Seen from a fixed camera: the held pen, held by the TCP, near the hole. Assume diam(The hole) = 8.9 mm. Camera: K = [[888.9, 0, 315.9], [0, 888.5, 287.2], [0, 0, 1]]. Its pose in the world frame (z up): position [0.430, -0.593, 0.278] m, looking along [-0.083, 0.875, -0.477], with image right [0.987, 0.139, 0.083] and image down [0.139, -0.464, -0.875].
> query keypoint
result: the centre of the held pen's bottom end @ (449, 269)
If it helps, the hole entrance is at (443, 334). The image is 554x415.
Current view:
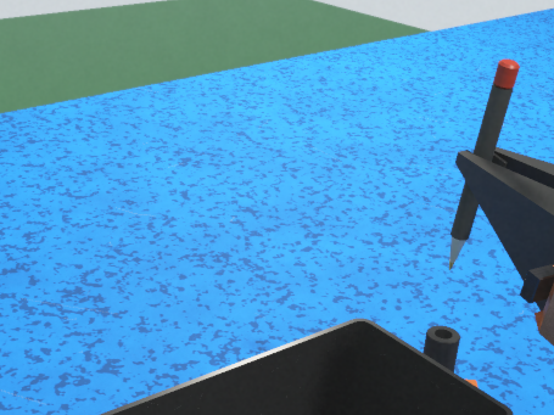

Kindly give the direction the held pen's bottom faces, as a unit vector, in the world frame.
[-0.08, 0.11, -0.99]
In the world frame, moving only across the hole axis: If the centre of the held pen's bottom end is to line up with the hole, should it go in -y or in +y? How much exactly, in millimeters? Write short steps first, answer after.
Move right ≈ 2.3 mm, along [1.00, -0.07, 0.00]
Move away from the camera ≈ 12.7 mm, along [0.07, 1.00, 0.00]
y: 2.3 × -0.07 + 12.7 × 1.0 = 12.5 mm
Answer: +y, 12.5 mm
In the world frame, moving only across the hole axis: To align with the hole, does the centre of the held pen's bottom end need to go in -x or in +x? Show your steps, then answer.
Move right ≈ 2.3 mm, along [1.00, -0.07, 0.00]
Move away from the camera ≈ 12.7 mm, along [0.07, 1.00, 0.00]
x: 2.3 × 1.0 + 12.7 × 0.07 = 3.2 mm
Answer: +x
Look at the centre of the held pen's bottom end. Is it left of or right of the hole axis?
Left
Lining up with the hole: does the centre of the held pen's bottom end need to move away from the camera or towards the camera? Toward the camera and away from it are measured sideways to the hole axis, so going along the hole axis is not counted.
Away
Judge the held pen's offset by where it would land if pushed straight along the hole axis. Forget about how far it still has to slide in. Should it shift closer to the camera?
No
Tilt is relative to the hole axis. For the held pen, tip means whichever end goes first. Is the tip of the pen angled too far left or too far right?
Too far left
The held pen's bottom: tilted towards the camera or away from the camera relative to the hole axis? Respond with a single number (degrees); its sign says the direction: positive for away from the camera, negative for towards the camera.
+6
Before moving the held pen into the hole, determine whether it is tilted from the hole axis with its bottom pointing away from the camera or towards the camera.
Away
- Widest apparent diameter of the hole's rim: 18 px
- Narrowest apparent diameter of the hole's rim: 9 px
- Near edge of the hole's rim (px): (442, 338)
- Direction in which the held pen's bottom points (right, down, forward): [-0.15, 0.80, 0.58]
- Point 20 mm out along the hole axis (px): (449, 298)
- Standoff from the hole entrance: 41.6 mm
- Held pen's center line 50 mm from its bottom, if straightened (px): (467, 166)
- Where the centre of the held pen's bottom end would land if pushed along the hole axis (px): (436, 346)
